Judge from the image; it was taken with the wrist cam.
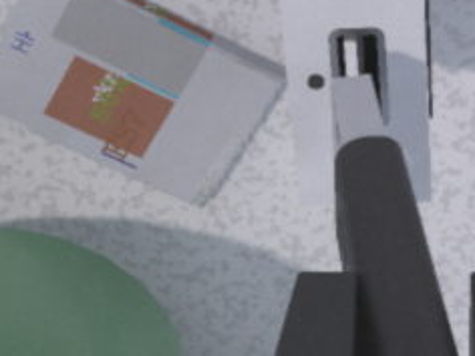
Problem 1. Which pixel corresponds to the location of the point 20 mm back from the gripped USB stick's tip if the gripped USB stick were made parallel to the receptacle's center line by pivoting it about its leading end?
(341, 240)

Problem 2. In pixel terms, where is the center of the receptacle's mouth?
(359, 79)

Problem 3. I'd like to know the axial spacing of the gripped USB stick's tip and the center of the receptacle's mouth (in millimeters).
6.9

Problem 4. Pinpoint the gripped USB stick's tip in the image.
(351, 117)

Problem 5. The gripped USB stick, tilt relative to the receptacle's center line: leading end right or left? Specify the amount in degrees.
11° left

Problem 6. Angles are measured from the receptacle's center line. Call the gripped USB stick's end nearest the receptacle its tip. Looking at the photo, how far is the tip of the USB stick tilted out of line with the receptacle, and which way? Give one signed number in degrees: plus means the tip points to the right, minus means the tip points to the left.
-11°

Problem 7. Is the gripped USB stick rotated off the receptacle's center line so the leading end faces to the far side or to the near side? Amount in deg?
3° to the near side

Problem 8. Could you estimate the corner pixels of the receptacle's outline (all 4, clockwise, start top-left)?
(336, 35), (376, 34), (382, 121), (343, 123)

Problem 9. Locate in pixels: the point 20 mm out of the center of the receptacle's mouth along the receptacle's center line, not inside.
(351, 189)

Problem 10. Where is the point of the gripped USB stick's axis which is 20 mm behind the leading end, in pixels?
(381, 249)

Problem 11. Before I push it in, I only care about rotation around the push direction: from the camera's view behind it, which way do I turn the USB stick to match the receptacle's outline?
Counterclockwise

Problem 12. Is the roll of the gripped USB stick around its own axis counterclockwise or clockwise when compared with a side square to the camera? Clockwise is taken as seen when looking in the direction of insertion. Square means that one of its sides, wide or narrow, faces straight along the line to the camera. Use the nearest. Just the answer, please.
Clockwise

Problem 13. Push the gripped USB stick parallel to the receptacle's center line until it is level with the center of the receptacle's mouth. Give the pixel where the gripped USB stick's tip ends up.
(354, 83)
